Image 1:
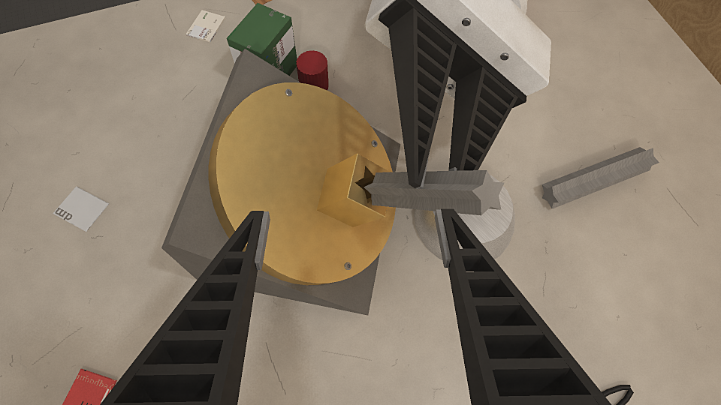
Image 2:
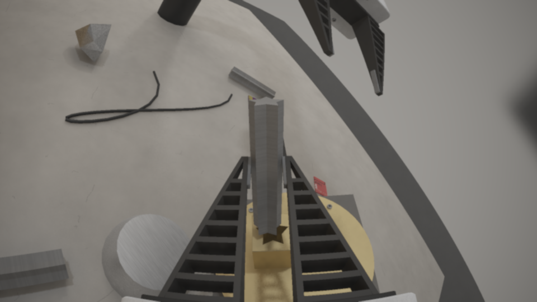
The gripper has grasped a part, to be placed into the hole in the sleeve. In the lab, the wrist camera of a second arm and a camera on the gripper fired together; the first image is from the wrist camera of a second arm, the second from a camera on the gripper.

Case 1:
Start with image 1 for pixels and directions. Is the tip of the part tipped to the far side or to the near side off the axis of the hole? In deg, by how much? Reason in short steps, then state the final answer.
Tip at [378, 189]
50 mm back along its center line: [428, 191]
If it were straight, that would be at [435, 166]
The difference has a component of 12.6 px to the near side
At about 1.24 px/mm, that's 12.6 / 1.24 = 10.2 mm
Its tail end leans asin(10.2 / 50) = 12° that way, so its tip points to the far side
=> 12° to the far side
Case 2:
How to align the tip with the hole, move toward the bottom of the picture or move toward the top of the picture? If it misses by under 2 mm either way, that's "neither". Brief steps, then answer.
Tip at [378, 189], hole at [371, 185]
Gap along the axis ≈ 3.3 mm
Pushed straight in, it lands at [375, 190]
Its miss has a component of 6.6 px toward the bottom of the picture
Scale that way ≈ 1.58 px/mm
Offset = 6.6 / 1.58 = 4.2 mm
=> up
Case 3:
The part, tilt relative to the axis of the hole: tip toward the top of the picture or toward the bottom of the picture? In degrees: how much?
12° up
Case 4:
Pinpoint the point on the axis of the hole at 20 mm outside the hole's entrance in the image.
[392, 176]
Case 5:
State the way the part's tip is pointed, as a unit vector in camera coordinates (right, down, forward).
[-0.50, -0.04, 0.86]
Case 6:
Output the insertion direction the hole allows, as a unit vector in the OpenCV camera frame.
[-0.59, 0.22, 0.77]
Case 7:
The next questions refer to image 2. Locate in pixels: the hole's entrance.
[272, 231]
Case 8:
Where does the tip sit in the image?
[267, 227]
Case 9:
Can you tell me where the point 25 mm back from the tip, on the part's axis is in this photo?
[267, 200]
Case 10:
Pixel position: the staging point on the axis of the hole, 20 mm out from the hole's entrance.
[272, 217]
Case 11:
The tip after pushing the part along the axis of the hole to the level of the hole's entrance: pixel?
[267, 229]
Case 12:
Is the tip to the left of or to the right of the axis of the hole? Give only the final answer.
left
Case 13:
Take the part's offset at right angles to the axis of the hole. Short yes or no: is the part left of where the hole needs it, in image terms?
Yes
